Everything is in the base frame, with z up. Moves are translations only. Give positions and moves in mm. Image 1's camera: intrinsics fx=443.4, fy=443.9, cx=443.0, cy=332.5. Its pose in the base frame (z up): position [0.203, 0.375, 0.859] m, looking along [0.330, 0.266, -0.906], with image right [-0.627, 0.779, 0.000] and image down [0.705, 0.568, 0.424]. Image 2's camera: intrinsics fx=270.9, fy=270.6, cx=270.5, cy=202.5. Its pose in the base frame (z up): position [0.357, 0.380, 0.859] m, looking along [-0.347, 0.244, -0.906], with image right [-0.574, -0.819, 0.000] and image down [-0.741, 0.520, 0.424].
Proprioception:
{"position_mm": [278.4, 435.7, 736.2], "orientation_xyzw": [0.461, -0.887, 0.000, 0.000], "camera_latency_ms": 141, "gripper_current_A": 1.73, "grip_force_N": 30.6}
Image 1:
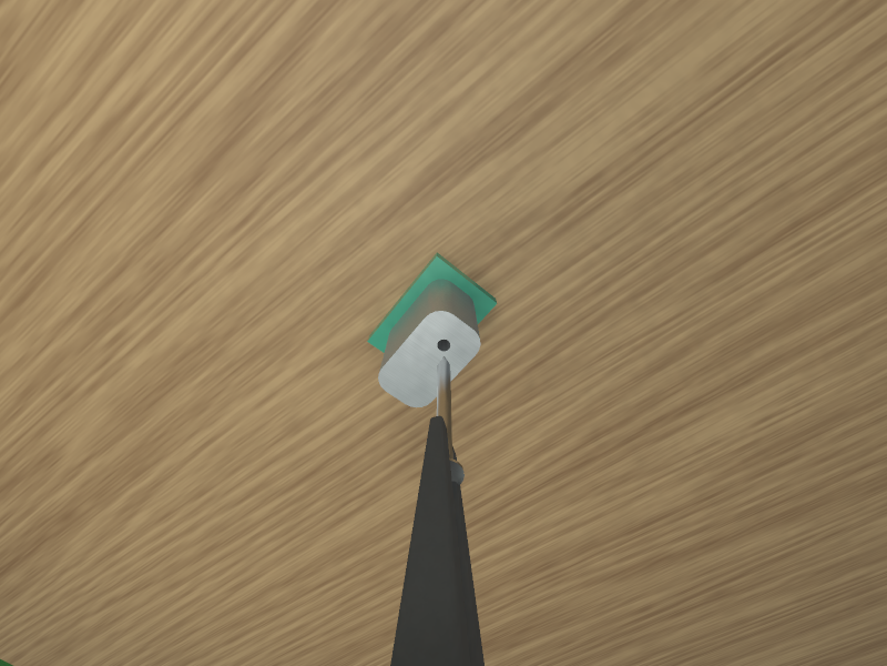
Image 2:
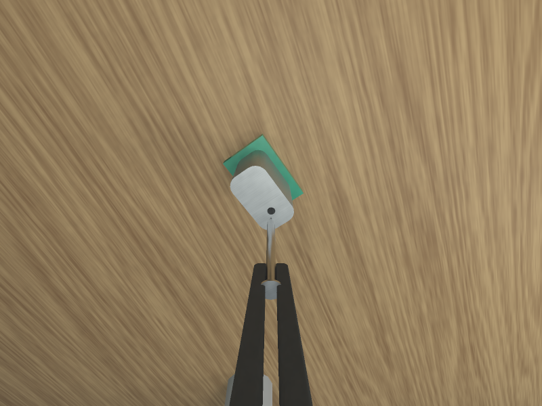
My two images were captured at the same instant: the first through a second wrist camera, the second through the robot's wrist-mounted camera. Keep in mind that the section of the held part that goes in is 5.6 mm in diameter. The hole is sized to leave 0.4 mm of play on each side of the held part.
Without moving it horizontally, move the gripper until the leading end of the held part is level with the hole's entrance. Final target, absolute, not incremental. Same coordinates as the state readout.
[278.4, 435.7, 724.4]

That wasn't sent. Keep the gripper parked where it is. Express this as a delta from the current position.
[0.0, 0.0, 0.0]
